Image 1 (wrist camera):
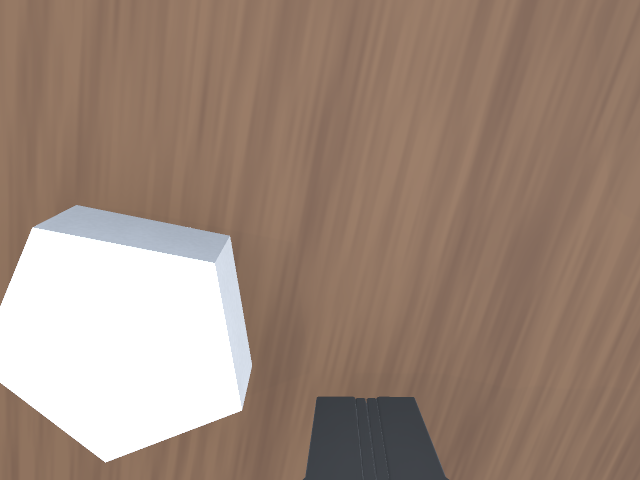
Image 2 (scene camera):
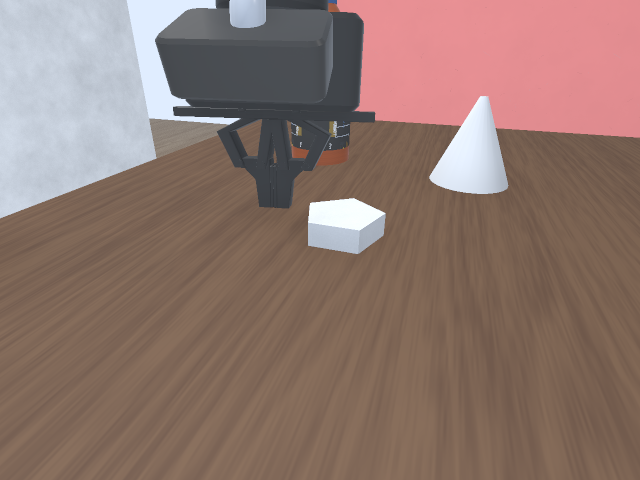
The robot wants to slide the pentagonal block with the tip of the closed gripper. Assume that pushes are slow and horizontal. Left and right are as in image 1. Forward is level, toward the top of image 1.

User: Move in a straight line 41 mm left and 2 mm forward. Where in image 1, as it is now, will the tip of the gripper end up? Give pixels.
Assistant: [175, 409]

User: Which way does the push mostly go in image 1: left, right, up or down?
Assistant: left

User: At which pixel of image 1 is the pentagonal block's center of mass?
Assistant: [130, 330]

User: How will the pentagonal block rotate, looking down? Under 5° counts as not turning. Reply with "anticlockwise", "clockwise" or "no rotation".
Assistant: clockwise
